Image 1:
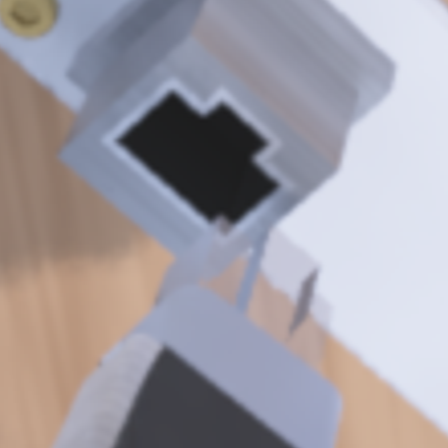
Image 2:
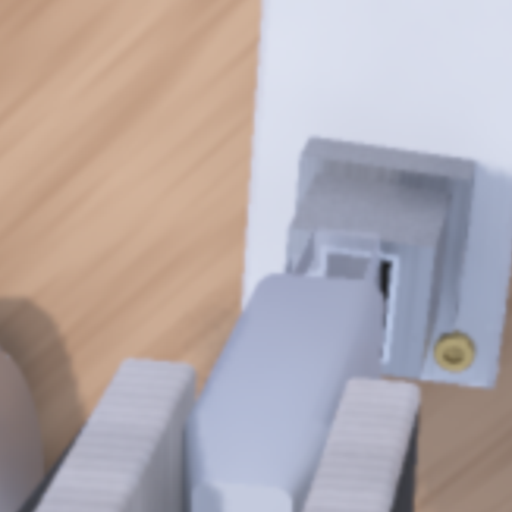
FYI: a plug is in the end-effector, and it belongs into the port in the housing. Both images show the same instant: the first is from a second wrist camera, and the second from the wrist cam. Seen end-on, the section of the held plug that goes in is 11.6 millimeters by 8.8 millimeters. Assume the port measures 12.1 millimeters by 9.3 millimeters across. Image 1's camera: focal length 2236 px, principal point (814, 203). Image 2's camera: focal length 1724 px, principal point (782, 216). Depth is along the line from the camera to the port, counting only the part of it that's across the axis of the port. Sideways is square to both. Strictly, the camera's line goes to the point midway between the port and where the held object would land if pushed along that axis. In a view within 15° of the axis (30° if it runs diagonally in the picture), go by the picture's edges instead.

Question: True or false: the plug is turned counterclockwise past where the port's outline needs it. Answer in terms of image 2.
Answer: True
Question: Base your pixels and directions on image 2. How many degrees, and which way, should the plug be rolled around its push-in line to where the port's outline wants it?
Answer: 3° clockwise.
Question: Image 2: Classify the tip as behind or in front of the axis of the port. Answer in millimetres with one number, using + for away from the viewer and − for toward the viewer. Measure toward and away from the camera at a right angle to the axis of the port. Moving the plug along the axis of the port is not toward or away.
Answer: -7.7
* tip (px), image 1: (251, 286)
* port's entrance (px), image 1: (198, 163)
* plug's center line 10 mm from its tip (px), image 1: (232, 350)
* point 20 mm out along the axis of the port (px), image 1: (154, 280)
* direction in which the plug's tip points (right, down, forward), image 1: [-0.08, -0.45, 0.89]
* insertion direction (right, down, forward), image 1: [-0.08, -0.45, 0.89]
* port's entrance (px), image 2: (355, 305)
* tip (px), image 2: (346, 280)
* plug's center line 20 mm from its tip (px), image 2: (309, 372)
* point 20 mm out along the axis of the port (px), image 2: (321, 392)
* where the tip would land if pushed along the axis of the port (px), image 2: (362, 240)
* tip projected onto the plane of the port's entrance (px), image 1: (269, 226)
